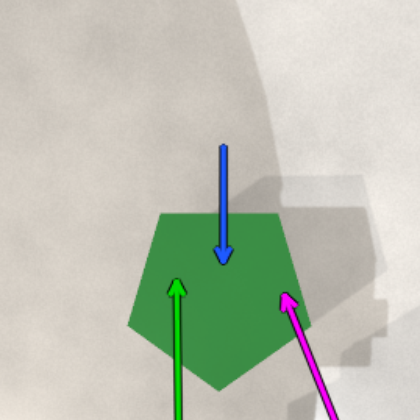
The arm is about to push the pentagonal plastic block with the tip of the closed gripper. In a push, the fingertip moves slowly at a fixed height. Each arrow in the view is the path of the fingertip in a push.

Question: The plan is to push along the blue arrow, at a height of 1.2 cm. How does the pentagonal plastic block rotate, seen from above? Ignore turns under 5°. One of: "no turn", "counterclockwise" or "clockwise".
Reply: no turn

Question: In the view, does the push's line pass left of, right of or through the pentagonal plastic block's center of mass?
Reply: Through it

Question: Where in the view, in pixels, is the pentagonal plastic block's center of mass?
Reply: [221, 296]

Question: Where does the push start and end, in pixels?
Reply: From [223, 146] to [223, 261]
